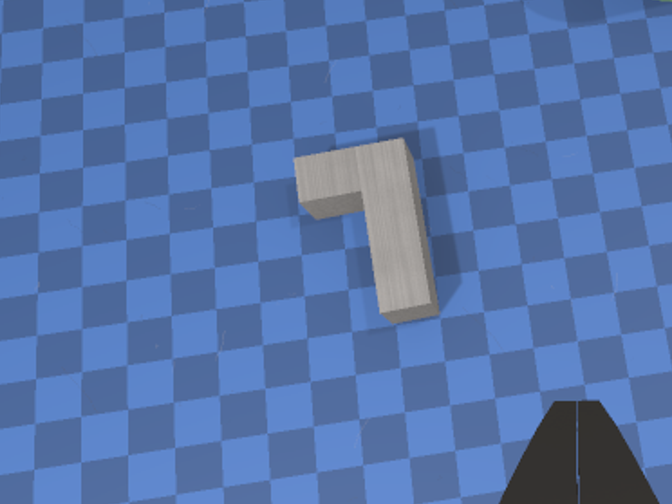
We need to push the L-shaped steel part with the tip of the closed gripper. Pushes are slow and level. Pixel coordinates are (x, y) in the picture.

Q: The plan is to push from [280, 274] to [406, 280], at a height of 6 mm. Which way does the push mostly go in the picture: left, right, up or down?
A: right

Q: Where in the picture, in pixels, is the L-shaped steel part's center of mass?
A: [381, 218]

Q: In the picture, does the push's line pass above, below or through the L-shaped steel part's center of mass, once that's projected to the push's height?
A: Below it

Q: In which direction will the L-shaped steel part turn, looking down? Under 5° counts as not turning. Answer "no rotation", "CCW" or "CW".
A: CCW
